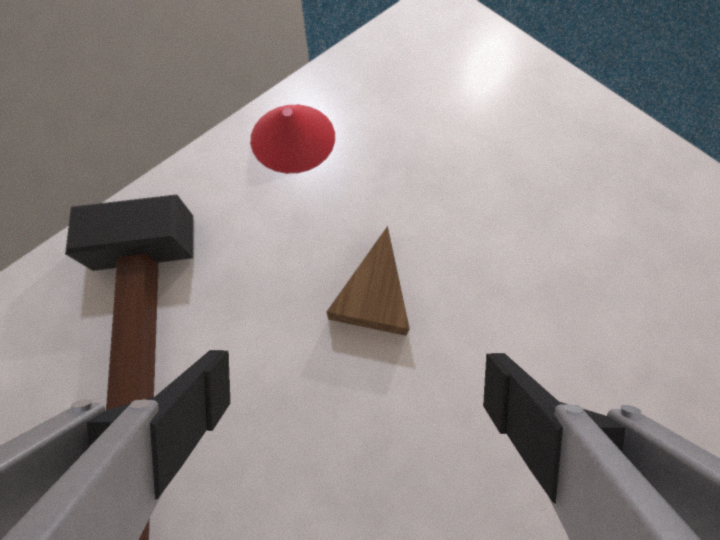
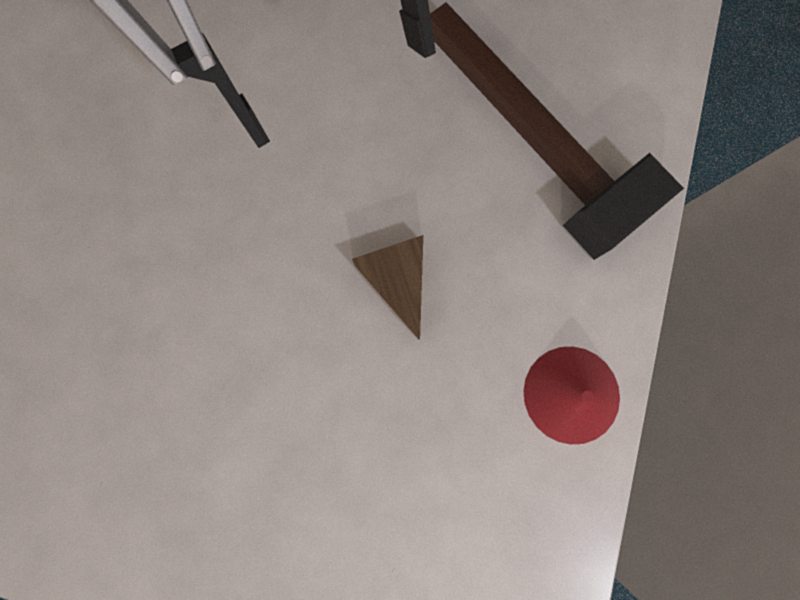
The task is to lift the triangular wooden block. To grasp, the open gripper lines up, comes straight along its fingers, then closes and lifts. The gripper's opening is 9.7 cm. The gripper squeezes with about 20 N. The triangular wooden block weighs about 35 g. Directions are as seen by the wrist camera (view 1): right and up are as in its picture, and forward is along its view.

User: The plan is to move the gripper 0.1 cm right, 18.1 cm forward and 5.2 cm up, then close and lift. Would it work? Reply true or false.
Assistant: true

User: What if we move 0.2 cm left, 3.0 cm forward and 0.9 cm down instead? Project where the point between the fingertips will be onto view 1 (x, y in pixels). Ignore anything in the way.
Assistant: (353, 381)

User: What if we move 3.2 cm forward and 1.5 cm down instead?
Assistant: (357, 393)
